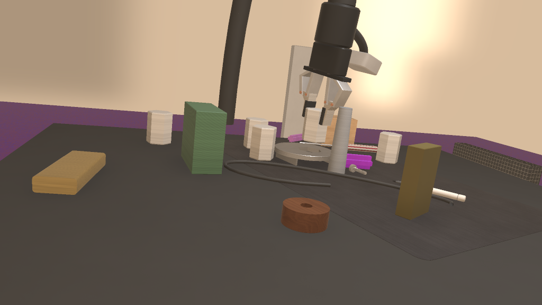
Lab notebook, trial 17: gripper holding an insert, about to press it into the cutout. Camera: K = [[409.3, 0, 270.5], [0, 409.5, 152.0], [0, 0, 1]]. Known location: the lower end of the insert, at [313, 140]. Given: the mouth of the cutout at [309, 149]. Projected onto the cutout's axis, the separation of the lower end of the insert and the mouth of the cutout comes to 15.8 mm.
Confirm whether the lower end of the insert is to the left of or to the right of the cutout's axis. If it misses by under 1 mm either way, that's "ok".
Right

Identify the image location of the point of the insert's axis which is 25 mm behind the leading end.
[315, 125]

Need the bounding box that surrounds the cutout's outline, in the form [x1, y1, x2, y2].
[298, 147, 321, 152]

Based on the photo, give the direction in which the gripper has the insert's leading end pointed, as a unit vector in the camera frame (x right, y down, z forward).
[-0.12, 0.97, 0.21]

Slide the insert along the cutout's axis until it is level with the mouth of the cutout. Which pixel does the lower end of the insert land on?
[311, 150]

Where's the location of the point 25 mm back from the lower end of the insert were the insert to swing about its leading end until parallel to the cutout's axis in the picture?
[315, 125]
